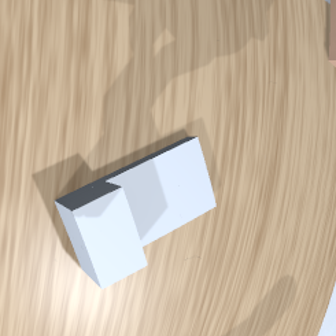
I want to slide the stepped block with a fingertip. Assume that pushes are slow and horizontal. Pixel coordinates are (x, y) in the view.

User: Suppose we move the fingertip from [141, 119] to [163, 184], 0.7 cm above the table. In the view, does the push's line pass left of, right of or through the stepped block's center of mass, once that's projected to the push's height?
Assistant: Right of it

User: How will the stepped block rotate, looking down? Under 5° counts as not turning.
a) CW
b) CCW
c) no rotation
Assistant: a
